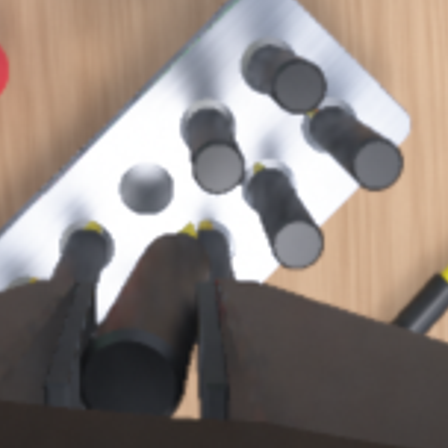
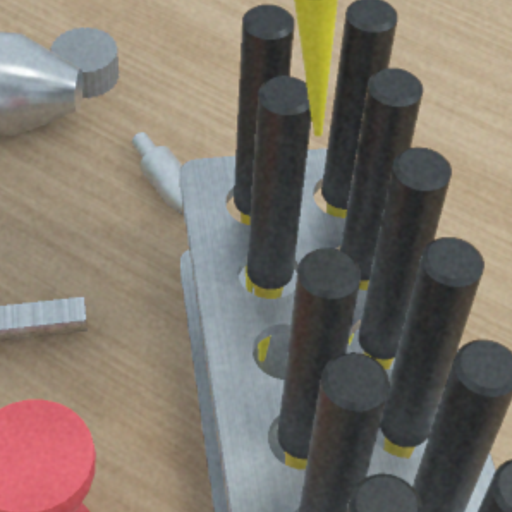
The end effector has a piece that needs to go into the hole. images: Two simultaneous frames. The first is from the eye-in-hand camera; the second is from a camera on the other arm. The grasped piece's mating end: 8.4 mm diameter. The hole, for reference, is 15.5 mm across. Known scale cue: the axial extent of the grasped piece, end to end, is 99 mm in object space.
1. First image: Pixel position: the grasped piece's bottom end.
(189, 225)
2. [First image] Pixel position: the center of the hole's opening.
(146, 189)
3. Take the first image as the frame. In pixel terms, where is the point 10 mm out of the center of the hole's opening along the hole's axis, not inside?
(145, 196)
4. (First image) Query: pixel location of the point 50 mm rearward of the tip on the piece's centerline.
(169, 279)
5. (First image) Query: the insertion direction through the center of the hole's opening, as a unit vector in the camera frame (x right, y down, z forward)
[0.02, 0.01, 1.00]
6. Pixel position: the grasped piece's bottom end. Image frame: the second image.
(318, 133)
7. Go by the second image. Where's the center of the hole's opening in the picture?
(285, 351)
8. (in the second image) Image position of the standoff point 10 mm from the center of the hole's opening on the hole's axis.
(288, 326)
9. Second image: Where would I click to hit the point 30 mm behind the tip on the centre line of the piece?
(316, 17)
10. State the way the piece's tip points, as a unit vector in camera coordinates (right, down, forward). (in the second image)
[0.07, 0.61, 0.79]
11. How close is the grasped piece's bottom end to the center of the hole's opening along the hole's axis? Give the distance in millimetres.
60.9 mm
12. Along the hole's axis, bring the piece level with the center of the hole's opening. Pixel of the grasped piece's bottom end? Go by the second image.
(295, 312)
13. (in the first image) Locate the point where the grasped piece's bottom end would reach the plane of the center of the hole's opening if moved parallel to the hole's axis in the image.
(186, 172)
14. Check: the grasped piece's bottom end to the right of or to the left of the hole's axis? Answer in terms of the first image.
Right
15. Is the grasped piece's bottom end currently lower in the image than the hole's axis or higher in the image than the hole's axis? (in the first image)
Higher
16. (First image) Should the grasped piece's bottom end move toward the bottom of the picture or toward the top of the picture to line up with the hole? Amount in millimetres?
Down, 4.6 mm
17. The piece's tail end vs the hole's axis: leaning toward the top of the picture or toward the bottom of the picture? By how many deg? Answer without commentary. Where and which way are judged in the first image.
Up, 4 degrees
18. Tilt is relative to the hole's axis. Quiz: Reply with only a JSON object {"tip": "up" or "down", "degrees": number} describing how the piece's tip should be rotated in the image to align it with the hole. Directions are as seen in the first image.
{"tip": "up", "degrees": 4}
